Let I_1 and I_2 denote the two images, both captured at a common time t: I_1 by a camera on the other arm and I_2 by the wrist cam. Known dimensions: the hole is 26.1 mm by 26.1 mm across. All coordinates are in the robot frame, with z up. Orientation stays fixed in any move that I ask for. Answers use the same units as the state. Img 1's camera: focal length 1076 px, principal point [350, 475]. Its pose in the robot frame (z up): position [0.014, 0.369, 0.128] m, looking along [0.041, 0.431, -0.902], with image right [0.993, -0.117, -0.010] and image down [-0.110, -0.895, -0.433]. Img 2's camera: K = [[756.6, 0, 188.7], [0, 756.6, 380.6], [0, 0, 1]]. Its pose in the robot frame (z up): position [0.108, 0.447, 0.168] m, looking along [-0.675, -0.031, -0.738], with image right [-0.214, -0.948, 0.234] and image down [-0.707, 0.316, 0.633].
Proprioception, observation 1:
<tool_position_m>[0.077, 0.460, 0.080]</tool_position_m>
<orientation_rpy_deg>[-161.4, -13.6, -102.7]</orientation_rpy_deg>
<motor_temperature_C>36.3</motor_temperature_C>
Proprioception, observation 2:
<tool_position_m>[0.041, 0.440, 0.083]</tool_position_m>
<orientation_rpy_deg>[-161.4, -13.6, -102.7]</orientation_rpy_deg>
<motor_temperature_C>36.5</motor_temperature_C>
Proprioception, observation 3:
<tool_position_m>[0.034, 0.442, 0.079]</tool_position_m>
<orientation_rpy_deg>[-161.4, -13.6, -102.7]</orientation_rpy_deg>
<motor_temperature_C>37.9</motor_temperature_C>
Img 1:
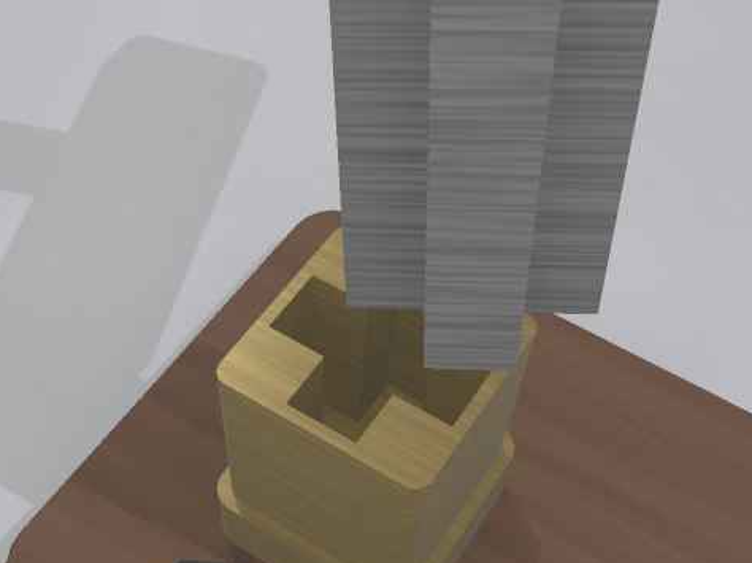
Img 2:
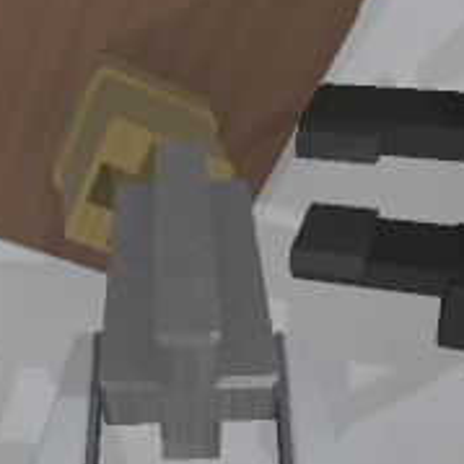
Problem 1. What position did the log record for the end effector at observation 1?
[0.077, 0.460, 0.080]
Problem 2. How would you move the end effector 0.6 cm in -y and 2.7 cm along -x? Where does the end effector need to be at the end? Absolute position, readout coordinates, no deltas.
[0.007, 0.436, 0.079]
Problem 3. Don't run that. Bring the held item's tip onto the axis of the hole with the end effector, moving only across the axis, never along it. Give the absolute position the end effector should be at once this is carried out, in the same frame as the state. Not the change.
[0.026, 0.449, 0.079]
